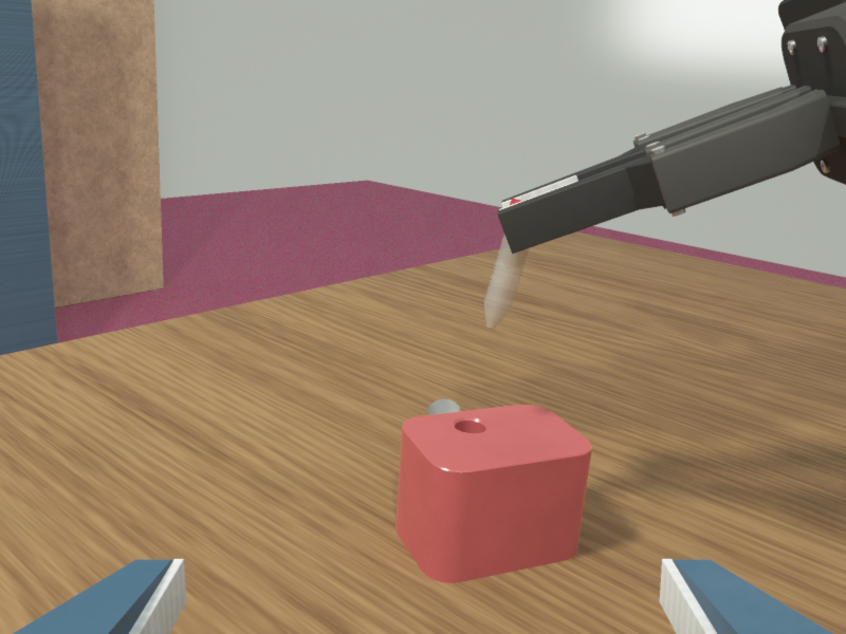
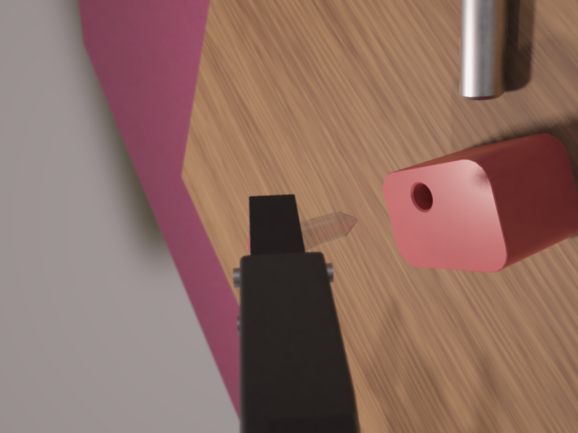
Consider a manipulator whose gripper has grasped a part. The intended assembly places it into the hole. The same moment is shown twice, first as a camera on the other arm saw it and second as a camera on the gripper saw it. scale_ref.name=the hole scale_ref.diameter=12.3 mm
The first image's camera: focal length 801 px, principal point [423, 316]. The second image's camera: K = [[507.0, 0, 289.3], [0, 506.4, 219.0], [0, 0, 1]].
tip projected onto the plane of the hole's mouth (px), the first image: [480, 422]
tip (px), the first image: [490, 328]
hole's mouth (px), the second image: [421, 197]
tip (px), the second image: [354, 220]
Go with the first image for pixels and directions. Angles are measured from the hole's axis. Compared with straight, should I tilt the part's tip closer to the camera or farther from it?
Farther from the camera.
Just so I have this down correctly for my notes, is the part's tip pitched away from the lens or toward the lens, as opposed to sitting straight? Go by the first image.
Toward
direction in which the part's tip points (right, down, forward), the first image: [-0.28, 0.95, 0.13]
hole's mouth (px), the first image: [470, 425]
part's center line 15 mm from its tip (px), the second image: [329, 227]
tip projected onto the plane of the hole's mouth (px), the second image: [428, 194]
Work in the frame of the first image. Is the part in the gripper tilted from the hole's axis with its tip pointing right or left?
left
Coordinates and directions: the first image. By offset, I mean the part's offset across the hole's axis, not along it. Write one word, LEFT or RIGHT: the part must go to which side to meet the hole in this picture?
LEFT
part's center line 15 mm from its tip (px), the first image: [501, 290]
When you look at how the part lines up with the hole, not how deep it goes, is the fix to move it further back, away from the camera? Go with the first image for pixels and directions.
No
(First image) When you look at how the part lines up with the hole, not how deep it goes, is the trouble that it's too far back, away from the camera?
Yes
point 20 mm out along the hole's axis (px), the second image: [385, 209]
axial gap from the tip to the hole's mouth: 39.4 mm
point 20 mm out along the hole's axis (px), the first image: [474, 378]
